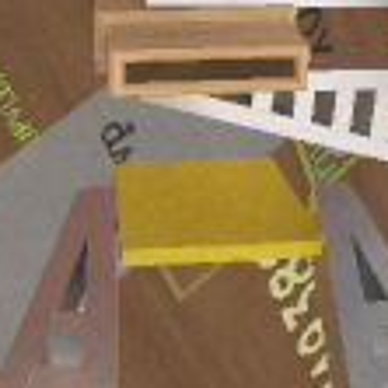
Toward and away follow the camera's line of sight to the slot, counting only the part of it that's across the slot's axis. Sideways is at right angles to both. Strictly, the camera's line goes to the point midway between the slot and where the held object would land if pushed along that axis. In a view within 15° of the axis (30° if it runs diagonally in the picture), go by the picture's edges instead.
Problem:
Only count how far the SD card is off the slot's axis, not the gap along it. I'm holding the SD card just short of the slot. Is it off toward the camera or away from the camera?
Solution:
It's off away from the camera.

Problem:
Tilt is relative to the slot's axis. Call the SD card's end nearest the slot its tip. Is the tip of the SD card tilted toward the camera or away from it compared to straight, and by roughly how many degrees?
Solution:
Away from the camera, 6°

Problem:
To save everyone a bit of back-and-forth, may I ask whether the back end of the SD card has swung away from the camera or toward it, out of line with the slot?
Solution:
Toward

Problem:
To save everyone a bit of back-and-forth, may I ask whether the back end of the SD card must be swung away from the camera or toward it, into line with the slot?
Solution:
Away

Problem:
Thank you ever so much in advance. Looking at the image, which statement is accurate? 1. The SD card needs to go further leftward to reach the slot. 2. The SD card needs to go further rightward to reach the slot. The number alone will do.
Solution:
2

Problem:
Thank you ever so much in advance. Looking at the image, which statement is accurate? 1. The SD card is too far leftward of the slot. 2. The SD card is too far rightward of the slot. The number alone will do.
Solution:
1
